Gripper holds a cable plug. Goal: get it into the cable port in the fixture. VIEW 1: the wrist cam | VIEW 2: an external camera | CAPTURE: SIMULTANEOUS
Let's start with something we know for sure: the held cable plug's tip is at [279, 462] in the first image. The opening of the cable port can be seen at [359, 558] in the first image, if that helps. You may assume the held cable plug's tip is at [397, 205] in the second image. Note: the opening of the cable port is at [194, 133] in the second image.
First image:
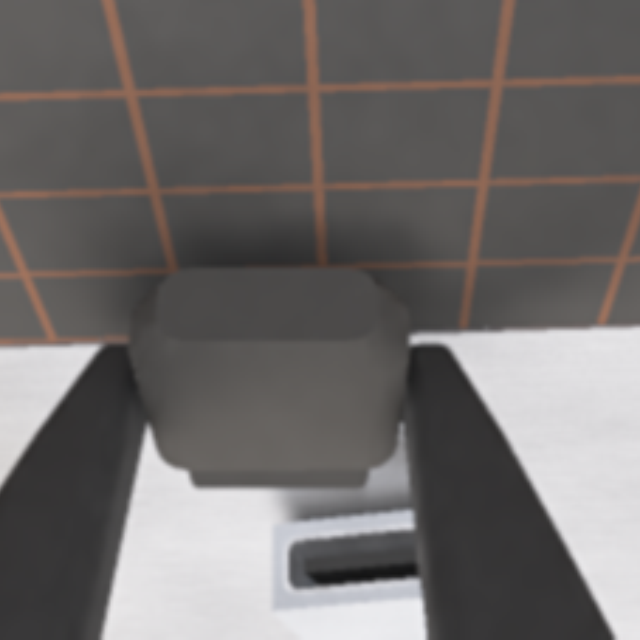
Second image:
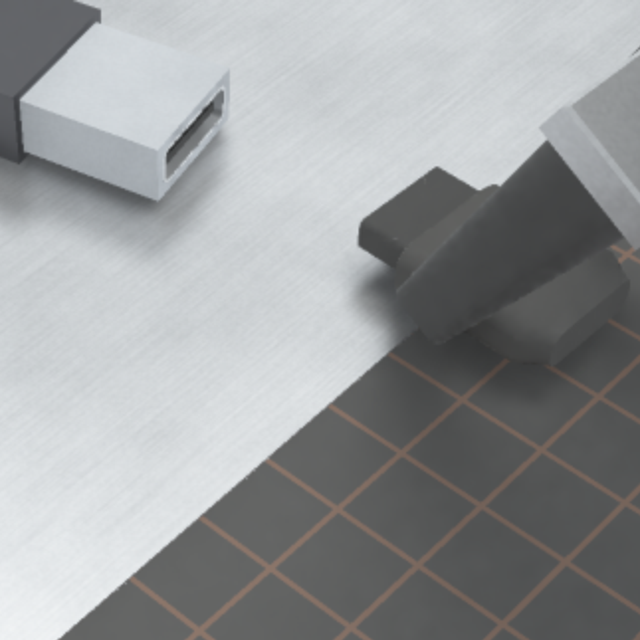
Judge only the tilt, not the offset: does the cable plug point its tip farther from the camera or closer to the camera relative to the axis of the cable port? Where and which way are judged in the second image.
farther
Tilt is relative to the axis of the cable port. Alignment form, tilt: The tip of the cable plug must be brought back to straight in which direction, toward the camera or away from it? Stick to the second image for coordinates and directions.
The tip must be brought back 11° toward the camera.
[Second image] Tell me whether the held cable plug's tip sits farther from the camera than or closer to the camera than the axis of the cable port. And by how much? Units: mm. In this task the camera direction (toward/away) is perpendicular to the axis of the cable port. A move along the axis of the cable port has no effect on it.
closer, 0.2 mm
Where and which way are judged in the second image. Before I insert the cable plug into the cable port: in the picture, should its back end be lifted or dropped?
Lifted
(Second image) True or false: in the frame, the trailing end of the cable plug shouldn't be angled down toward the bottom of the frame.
True
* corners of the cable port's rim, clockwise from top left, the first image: [288, 540], [431, 526], [435, 577], [287, 591]
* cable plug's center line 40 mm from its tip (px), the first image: [269, 320]
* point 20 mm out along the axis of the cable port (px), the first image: [326, 517]
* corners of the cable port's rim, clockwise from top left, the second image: [223, 85], [222, 115], [164, 182], [164, 153]
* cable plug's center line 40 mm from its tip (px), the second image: [572, 312]
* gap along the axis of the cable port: 43.4 mm
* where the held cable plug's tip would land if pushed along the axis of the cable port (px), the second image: [194, 133]
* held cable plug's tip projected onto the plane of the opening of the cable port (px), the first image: [360, 559]
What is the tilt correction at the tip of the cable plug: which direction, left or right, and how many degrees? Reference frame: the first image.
Right, 15°
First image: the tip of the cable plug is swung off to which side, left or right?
left
